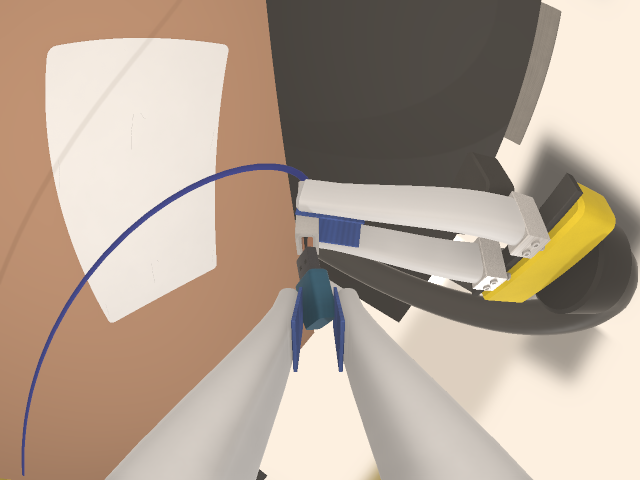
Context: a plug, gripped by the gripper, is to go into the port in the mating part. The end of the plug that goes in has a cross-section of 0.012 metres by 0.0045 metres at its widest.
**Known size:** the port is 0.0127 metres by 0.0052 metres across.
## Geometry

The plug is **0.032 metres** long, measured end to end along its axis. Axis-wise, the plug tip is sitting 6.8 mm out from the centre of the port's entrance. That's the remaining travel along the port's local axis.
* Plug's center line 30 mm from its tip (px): [319, 319]
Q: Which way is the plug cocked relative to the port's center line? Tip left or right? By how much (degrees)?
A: Left, 11 deg
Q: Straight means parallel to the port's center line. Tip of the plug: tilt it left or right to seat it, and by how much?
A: Right by 11°
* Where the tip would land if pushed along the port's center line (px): [306, 241]
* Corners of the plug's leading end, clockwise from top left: [306, 245], [315, 246], [305, 261], [295, 260]
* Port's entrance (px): [307, 245]
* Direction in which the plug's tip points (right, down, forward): [-0.20, -0.81, 0.56]
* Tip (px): [305, 254]
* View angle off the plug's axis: 59 deg
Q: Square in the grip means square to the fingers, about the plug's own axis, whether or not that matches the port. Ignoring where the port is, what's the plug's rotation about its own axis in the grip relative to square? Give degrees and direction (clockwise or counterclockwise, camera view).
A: 26° clockwise
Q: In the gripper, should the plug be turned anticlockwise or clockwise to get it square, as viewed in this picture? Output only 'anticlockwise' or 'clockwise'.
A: anticlockwise
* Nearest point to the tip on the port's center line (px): [307, 257]
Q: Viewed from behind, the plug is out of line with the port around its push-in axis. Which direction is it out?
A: Clockwise
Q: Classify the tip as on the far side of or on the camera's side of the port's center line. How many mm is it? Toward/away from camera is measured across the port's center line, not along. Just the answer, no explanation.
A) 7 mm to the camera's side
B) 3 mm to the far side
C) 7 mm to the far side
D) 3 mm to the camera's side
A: D
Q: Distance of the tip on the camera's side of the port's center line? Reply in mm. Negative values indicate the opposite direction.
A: 3
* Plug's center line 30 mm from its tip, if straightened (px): [303, 321]
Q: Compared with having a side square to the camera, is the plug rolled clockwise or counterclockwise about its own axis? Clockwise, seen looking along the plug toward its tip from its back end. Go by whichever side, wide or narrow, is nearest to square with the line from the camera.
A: Clockwise
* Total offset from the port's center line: 3 mm
